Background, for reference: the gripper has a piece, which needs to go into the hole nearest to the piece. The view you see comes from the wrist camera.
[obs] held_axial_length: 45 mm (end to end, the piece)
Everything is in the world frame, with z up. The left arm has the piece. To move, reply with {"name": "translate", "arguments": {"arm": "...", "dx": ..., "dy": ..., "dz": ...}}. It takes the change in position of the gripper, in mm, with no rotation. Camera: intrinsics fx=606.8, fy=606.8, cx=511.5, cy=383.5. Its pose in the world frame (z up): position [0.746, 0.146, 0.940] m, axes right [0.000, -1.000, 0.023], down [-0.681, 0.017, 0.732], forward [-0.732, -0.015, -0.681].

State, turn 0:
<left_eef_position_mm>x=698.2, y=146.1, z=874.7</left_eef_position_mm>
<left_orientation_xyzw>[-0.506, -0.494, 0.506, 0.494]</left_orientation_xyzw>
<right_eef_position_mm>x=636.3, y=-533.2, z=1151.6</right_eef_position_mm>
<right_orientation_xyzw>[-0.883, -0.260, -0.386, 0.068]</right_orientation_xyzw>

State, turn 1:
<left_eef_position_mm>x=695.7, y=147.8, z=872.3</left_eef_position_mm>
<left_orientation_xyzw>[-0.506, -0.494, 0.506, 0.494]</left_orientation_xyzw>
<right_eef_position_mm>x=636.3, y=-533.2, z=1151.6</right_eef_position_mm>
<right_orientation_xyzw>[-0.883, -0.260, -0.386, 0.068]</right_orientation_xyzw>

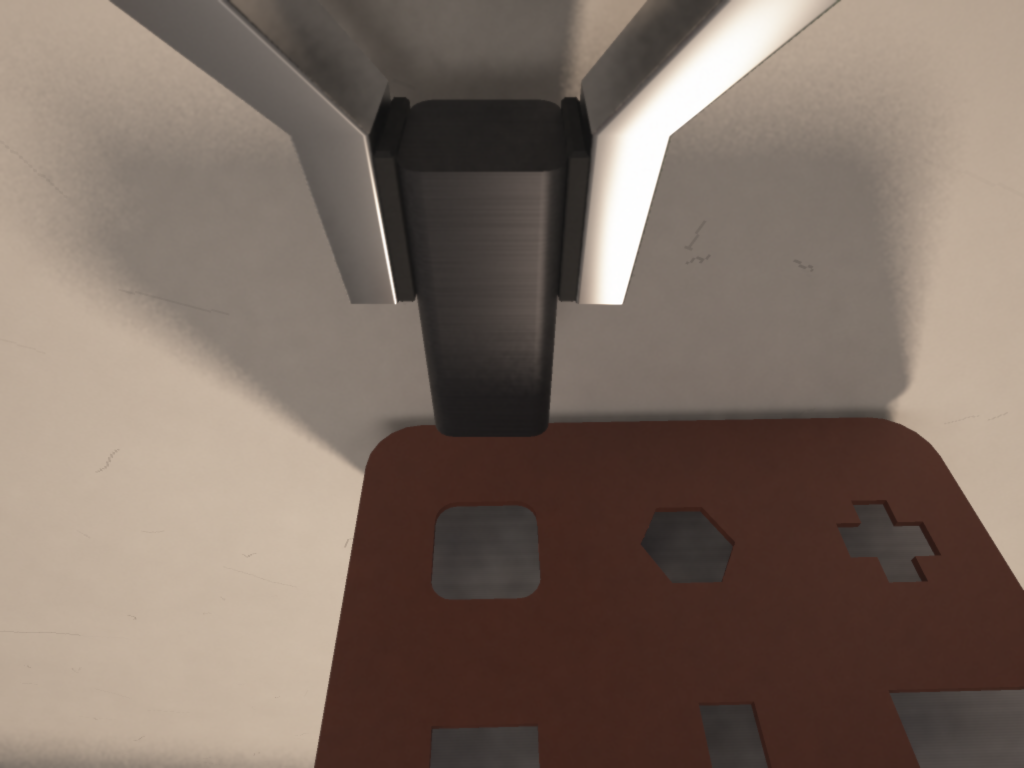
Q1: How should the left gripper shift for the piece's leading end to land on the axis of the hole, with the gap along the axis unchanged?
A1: {"name": "translate", "arguments": {"arm": "left", "dx": 0.0, "dy": 2.1, "dz": 10.4}}

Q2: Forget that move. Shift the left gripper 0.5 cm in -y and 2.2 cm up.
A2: {"name": "translate", "arguments": {"arm": "left", "dx": 0.0, "dy": -5.0, "dz": 22.0}}
